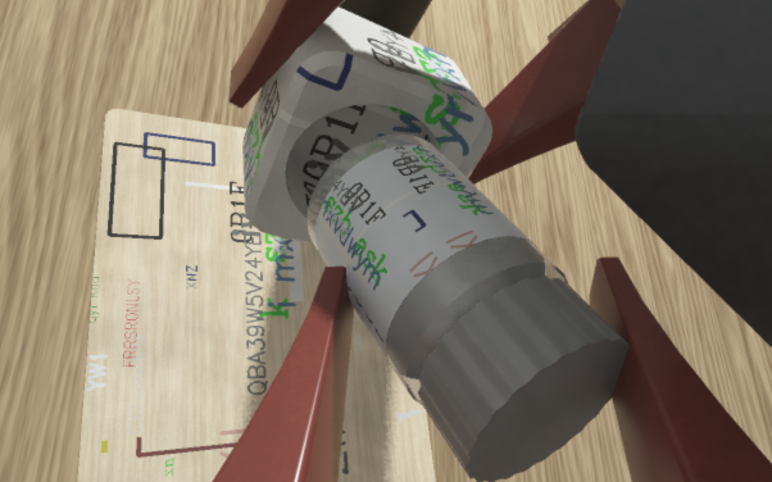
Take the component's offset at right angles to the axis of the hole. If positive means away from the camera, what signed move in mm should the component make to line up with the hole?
+6.5 mm

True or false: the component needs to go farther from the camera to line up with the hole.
True

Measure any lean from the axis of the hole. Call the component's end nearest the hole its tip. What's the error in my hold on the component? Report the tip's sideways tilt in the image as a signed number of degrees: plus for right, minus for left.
-15°

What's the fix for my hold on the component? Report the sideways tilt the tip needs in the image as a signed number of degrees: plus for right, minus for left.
15°

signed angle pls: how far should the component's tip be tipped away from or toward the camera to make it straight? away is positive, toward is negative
+3°
